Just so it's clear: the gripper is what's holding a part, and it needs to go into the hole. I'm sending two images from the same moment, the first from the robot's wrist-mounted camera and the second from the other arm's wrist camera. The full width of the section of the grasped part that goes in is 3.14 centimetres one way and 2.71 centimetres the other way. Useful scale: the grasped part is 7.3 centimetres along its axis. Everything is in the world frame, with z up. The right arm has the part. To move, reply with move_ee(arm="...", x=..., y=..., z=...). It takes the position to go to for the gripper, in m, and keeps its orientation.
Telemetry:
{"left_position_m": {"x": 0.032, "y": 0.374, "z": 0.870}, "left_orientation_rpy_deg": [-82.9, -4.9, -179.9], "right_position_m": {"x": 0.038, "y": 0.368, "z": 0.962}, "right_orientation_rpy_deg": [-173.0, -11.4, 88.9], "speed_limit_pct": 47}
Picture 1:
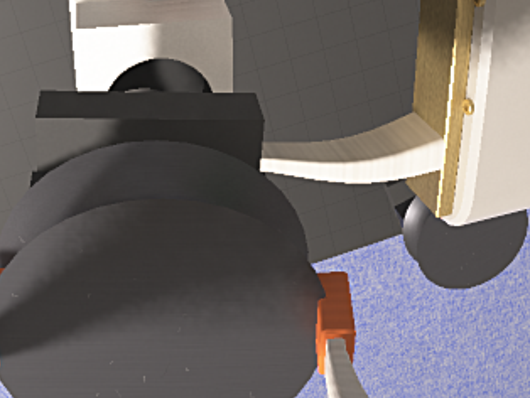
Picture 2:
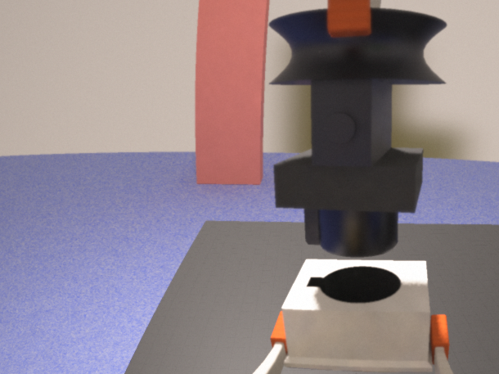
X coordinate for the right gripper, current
0.038
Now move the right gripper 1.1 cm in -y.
move_ee(arm="right", x=0.038, y=0.357, z=0.962)
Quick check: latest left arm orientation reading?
[-82.9, -4.9, -179.9]
